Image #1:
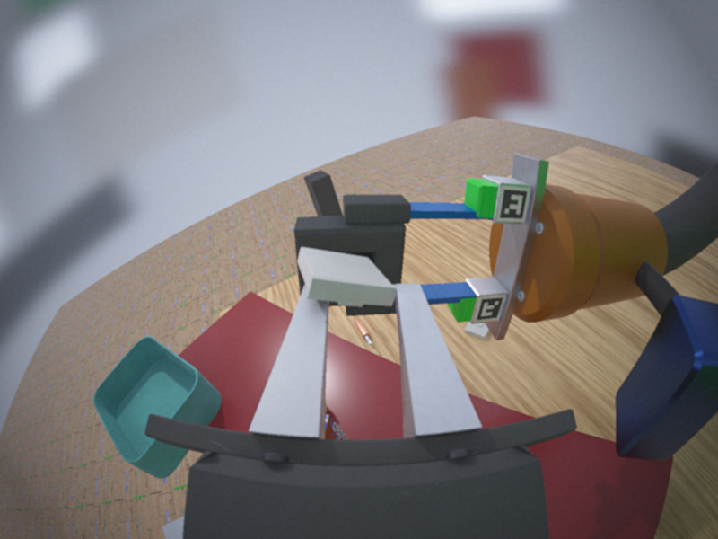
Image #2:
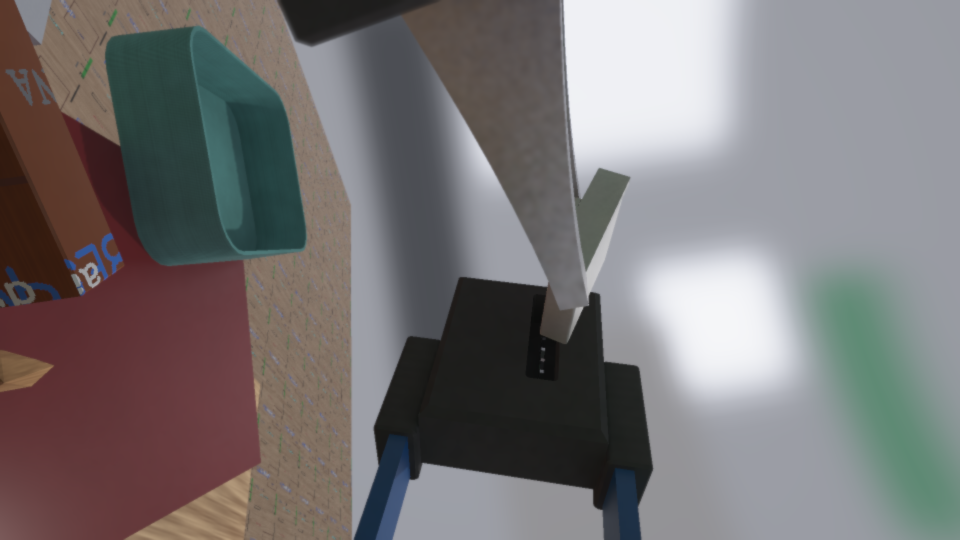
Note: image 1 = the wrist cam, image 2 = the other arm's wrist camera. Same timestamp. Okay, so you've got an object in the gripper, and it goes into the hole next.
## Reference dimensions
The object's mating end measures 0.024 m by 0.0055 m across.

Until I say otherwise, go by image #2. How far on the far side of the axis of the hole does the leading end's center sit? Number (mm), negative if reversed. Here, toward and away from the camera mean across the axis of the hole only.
3.8
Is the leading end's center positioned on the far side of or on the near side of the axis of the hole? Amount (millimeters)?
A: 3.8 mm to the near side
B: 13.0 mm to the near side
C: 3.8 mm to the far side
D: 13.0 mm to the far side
C
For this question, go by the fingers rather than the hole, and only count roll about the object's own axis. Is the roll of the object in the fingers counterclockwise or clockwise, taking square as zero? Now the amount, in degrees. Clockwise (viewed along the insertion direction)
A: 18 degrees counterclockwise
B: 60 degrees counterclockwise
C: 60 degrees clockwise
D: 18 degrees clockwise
D
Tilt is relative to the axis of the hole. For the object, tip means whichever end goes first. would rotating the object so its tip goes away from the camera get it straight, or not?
no
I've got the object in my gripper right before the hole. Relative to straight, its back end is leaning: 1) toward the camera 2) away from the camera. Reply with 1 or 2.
1
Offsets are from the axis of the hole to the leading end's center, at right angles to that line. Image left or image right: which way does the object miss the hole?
Image right
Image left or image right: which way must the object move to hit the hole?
Image left
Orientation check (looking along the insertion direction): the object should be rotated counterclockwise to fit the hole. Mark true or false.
True
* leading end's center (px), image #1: (333, 259)
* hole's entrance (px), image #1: (342, 260)
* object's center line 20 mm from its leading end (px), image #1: (353, 290)
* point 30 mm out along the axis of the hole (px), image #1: (350, 309)
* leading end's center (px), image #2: (574, 294)
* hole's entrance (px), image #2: (544, 333)
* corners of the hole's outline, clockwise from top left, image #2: (533, 293), (561, 297), (558, 381), (525, 377)
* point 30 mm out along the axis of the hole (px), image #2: (564, 207)
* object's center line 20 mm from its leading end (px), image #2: (590, 223)
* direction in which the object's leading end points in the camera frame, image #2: [0.00, 0.64, 0.77]
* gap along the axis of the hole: 8.4 mm
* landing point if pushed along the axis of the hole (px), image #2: (568, 325)
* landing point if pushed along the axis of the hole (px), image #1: (332, 249)
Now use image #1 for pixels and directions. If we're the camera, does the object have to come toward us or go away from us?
away from us
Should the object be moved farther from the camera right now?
Yes
